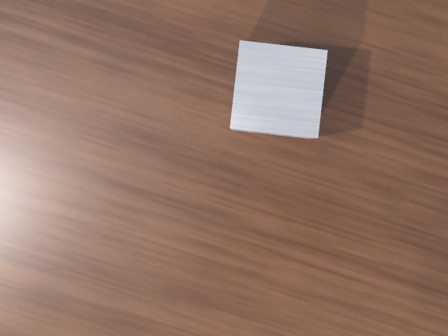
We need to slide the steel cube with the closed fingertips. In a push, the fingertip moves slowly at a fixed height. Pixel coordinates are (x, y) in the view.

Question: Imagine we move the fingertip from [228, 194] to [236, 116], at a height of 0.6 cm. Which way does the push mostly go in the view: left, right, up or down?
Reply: up

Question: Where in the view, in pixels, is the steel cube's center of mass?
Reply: [276, 92]

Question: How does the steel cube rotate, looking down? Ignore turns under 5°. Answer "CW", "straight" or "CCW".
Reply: CW
